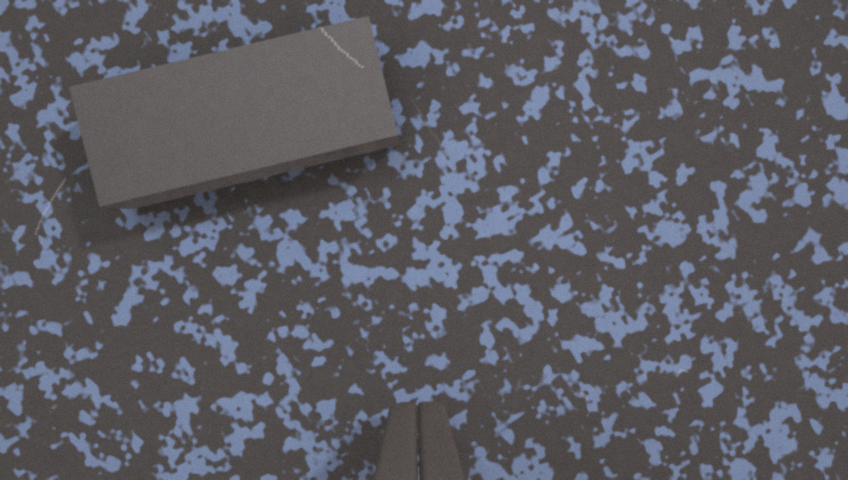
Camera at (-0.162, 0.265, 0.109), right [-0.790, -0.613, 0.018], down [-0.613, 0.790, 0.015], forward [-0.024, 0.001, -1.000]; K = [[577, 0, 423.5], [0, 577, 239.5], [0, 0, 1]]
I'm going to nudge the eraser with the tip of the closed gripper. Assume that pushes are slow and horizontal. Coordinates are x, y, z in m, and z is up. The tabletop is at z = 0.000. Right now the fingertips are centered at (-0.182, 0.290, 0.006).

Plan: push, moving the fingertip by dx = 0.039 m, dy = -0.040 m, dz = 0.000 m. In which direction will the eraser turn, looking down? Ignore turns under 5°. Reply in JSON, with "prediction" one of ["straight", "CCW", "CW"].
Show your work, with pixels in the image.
The push goes from (417, 410) to (379, 98).
In the image, it goes mostly up.
The center of mass is at (244, 117).
The push's line passes right of the center of mass.
Pushing up, right of the center of mass, turns it counterclockwise.
Answer: {"prediction": "CCW"}

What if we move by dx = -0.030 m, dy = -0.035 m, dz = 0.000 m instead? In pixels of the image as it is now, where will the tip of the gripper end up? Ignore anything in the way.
(669, 355)
